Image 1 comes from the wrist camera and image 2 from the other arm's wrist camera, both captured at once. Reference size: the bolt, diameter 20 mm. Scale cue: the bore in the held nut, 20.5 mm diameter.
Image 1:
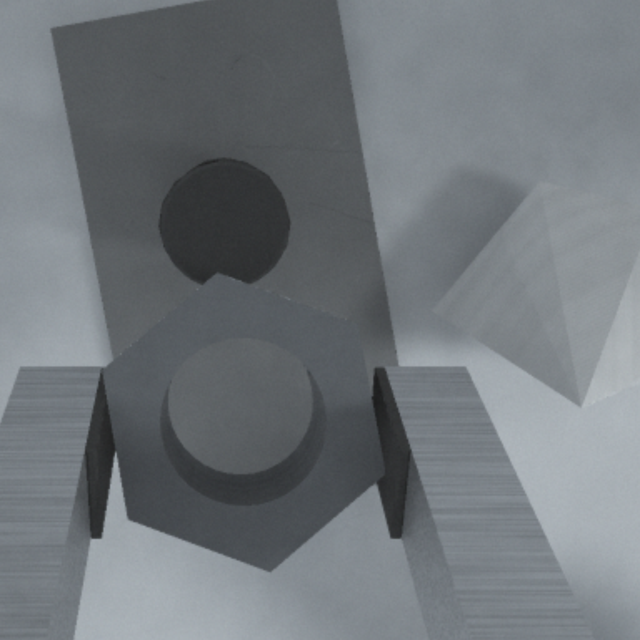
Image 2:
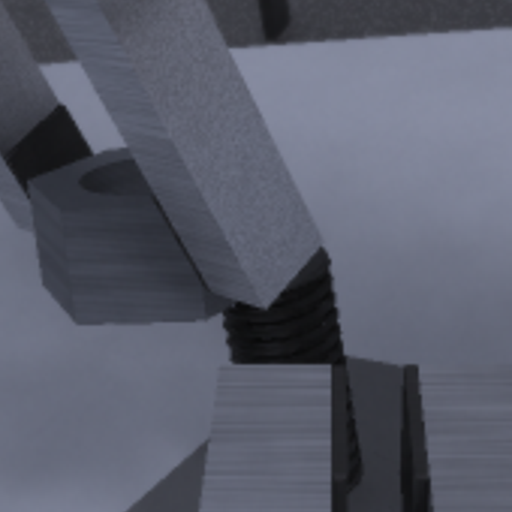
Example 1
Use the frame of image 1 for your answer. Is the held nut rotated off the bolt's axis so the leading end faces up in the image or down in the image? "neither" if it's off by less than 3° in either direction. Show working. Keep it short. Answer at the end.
Leading end at (240, 401)
10 mm back along its center line: (242, 412)
If it were straight, that would be at (242, 421)
The difference has a component of 9.2 px up in the image
At about 7.51 px/mm, that's 9.2 / 7.51 = 1.2 mm
Its back end leans asin(1.2 / 10) = 7° that way, so its leading end points down in the image
Final answer: down
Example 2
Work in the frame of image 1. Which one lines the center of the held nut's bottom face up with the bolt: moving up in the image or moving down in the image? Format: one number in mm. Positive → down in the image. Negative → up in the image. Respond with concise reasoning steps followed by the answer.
Leading end at (240, 401), bolt at (225, 226)
Gap along the axis ≈ 8.0 mm
Pushed straight on, it lands at (238, 386)
Its miss has a component of 160.8 px down in the image
Scale that way ≈ 6.62 px/mm
Offset = 160.8 / 6.62 = 24.3 mm
Final answer: -24.3
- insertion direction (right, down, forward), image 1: [0.00, -0.06, 1.00]
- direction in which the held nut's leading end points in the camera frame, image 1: [0.01, 0.06, 1.00]
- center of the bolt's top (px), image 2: (270, 261)
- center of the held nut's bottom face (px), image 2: (160, 282)
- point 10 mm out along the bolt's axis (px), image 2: (260, 206)
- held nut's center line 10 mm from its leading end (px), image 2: (152, 219)
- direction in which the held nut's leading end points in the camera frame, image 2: [0.07, 0.96, 0.26]
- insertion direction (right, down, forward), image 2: [0.14, 0.93, 0.35]
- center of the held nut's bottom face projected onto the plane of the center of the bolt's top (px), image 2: (170, 328)
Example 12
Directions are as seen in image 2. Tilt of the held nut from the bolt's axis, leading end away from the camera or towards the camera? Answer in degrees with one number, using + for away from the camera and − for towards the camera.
-5
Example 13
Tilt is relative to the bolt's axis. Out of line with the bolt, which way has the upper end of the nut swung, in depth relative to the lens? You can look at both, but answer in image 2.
Away from the lens
